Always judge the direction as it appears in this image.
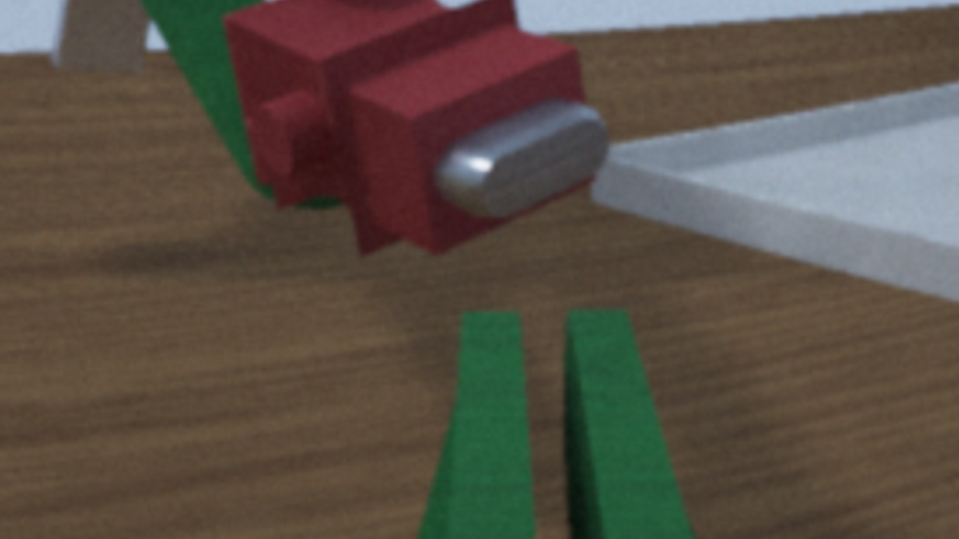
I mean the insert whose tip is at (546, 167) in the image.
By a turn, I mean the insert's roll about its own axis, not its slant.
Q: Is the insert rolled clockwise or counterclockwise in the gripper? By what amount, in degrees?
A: 17 degrees counterclockwise

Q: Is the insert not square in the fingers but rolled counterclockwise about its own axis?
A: Yes
